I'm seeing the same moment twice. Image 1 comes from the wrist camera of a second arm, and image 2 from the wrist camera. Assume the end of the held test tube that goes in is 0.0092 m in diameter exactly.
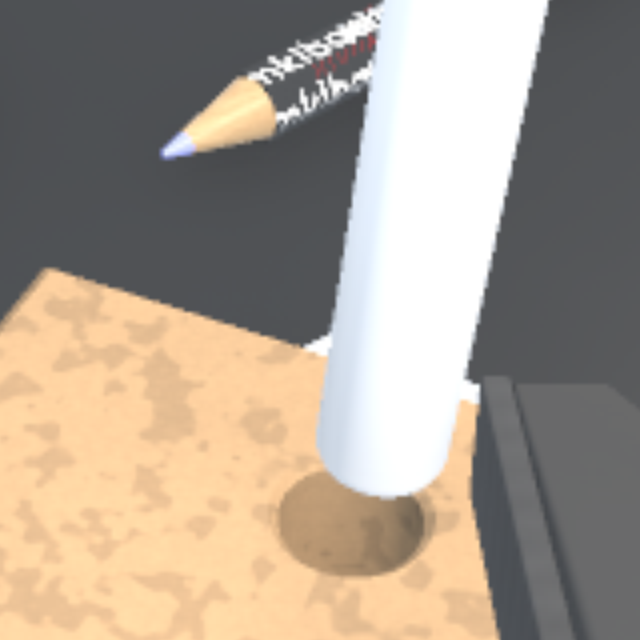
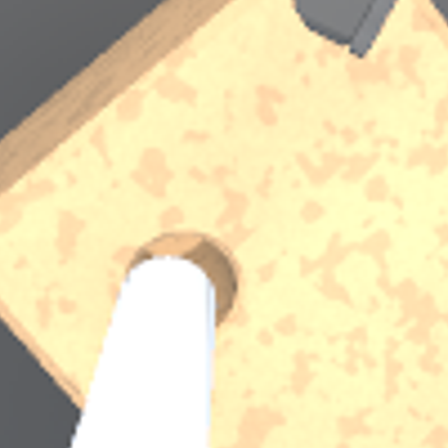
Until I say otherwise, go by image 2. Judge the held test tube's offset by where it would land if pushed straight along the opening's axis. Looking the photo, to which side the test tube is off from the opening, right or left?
Left
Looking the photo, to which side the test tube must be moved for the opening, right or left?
Right
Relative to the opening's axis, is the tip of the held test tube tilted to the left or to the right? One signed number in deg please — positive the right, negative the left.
5
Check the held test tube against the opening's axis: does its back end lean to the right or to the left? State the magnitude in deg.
5° left
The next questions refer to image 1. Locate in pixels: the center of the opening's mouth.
(351, 513)
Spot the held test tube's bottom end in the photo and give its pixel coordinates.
(379, 454)
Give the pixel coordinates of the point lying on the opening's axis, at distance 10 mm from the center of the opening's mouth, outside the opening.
(359, 414)
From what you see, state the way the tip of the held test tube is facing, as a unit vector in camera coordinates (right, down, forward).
[-0.07, 0.76, 0.65]
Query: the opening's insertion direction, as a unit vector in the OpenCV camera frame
[0.00, 0.74, 0.67]
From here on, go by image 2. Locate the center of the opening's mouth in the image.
(183, 290)
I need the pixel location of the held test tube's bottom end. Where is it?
(167, 302)
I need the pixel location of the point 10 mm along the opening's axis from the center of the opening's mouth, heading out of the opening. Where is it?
(188, 316)
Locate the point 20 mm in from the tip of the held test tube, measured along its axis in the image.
(156, 361)
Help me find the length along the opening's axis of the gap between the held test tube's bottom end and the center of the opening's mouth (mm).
5
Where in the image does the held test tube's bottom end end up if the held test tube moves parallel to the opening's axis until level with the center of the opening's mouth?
(165, 288)
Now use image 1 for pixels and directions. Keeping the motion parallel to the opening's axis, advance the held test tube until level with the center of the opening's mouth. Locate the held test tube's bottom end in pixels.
(374, 507)
